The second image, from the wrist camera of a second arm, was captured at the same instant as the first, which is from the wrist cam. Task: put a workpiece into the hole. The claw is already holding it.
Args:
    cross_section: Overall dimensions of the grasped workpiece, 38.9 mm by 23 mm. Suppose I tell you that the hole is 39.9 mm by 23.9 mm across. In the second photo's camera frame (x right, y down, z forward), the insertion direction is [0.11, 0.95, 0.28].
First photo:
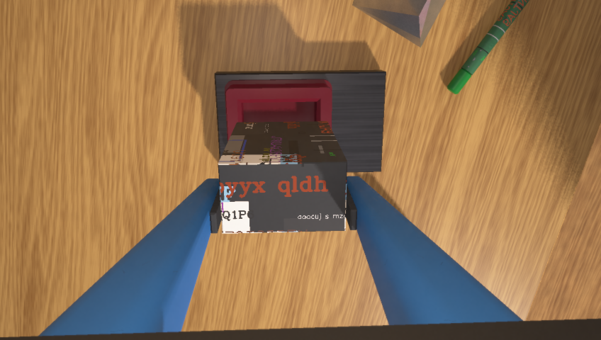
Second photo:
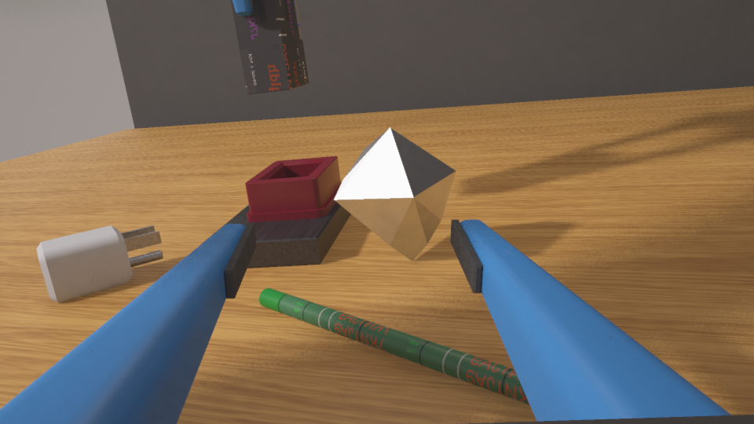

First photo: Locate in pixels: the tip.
[282, 147]
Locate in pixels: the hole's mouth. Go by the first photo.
[279, 125]
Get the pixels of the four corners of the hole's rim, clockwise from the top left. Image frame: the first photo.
[241, 103], [317, 102], [316, 146], [243, 147]
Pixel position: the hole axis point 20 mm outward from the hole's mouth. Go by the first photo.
[280, 133]
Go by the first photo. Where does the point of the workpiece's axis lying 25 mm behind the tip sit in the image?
[283, 164]
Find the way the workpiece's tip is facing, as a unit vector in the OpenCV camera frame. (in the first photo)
[-0.04, -0.31, 0.95]
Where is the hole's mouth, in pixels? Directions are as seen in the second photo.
[294, 168]
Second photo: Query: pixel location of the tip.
[279, 88]
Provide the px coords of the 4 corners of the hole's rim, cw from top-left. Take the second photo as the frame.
[262, 178], [283, 162], [322, 159], [305, 175]
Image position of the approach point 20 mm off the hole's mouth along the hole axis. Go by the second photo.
[288, 133]
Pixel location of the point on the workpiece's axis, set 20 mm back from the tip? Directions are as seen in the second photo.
[273, 51]
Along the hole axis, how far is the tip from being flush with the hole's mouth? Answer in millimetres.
45.0 mm
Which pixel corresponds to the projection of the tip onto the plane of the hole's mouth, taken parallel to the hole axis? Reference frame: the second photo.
[292, 169]
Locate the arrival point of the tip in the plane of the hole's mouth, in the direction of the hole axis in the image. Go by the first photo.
[280, 126]
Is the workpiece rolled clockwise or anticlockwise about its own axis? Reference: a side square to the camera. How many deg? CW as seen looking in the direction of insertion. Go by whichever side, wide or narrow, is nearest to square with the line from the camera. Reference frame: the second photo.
18° clockwise
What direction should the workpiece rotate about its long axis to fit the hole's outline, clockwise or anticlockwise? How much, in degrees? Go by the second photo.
0°
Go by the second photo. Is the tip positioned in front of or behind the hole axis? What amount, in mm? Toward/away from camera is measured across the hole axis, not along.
0.4 mm in front
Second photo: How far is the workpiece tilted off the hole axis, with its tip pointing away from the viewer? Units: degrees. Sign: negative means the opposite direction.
-1
